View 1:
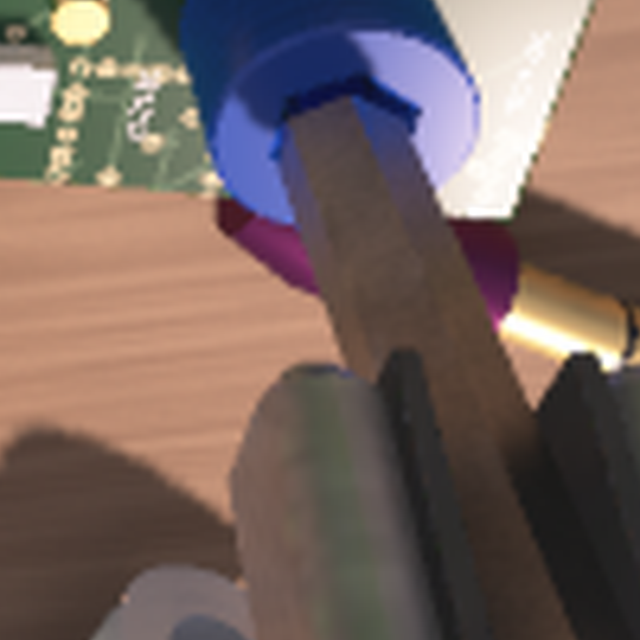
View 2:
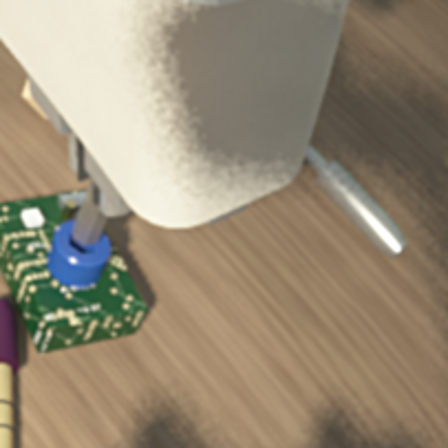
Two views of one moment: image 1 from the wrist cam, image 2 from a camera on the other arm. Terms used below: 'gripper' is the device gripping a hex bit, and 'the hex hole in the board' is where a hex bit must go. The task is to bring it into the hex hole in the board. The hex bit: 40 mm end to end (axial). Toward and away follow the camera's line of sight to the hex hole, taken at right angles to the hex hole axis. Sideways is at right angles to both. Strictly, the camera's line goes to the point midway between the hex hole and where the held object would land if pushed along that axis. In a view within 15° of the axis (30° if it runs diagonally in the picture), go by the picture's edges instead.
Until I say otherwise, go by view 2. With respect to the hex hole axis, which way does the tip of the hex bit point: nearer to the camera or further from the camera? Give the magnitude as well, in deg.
0 degrees
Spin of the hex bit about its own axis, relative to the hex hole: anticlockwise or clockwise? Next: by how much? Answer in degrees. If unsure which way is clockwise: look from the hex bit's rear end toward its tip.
Anticlockwise, 6 degrees
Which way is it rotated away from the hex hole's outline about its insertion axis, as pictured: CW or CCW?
CCW
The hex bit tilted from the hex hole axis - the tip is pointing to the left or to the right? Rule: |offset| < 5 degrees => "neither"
neither
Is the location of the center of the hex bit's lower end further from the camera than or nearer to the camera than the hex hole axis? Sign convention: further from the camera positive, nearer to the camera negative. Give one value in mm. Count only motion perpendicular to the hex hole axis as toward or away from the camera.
1.0
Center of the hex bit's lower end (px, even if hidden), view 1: x=338, y=141
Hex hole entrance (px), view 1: x=345, y=133
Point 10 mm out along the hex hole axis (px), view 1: x=388, y=248
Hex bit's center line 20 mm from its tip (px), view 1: x=438, y=395
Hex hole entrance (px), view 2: x=83, y=241
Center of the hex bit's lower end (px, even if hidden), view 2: x=84, y=236
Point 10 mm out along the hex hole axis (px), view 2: x=91, y=219
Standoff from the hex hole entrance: 1.4 mm
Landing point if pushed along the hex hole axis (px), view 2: x=83, y=239
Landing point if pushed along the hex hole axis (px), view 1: x=333, y=126
